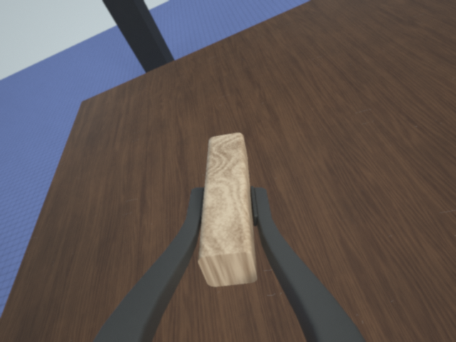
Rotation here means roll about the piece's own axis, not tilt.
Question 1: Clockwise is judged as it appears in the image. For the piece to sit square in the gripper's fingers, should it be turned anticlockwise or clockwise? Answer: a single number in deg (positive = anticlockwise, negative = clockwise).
-11
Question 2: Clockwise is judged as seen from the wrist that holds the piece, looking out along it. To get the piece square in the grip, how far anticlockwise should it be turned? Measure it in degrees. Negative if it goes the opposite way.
-11
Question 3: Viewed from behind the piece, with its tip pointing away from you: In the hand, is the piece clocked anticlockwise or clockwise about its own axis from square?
anticlockwise
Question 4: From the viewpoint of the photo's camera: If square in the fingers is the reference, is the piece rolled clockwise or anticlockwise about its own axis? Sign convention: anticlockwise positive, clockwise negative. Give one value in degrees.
11
